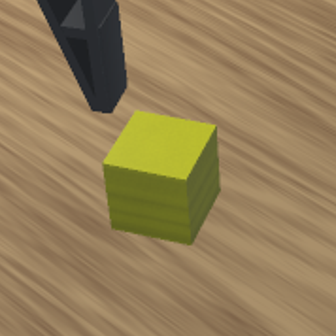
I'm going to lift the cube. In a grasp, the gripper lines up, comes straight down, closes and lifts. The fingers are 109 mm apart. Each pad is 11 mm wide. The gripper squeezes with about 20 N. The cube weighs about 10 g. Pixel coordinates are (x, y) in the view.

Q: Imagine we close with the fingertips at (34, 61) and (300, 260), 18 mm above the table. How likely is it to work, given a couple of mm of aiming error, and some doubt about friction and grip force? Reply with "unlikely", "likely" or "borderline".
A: likely
